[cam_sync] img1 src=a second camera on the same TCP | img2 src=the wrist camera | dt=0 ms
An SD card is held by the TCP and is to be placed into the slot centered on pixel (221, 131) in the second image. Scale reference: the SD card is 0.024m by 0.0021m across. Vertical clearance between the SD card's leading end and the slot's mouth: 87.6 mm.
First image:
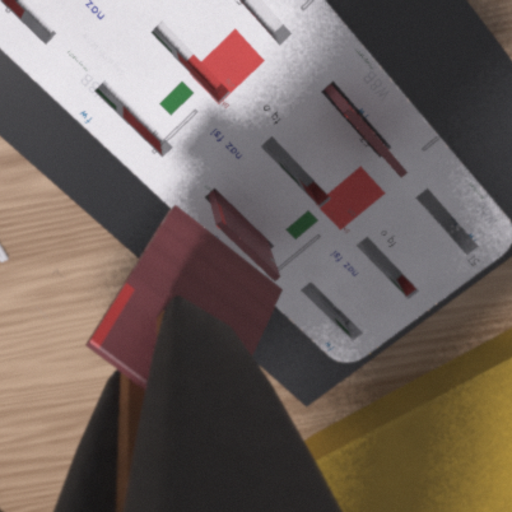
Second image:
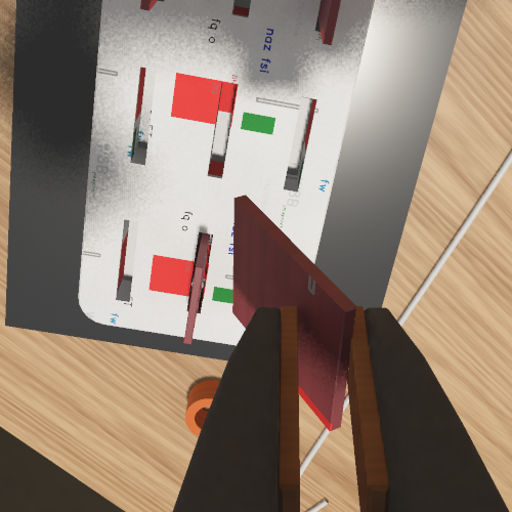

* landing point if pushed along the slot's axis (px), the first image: (189, 103)
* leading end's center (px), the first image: (226, 249)
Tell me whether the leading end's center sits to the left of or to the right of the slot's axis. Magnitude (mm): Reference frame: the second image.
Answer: right, 7.5 mm
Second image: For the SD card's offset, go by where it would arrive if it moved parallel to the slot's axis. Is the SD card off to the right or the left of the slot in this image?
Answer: The right
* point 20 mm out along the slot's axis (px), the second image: (216, 156)
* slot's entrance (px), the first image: (191, 63)
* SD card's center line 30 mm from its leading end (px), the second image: (335, 364)
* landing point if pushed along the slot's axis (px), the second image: (254, 109)
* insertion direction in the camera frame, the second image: [0.01, -0.48, 0.88]
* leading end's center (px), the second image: (238, 256)
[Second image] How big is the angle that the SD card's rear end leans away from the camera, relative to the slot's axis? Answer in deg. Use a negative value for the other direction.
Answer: +6
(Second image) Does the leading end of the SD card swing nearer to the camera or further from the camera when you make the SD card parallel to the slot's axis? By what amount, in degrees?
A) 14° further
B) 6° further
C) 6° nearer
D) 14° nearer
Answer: B
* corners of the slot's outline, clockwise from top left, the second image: (221, 81), (237, 84), (222, 178), (207, 176)
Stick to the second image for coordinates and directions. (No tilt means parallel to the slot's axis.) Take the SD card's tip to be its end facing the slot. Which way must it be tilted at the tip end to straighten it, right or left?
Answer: right
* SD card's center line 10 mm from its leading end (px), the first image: (205, 289)
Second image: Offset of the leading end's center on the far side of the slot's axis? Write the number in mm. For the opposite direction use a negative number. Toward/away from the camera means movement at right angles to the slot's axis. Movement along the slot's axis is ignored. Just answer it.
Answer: -7.4
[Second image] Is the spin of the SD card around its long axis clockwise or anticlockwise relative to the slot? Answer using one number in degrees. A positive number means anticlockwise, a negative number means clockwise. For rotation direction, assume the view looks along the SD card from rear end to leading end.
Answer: +11
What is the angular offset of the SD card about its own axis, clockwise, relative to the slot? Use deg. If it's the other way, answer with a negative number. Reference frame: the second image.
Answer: -11
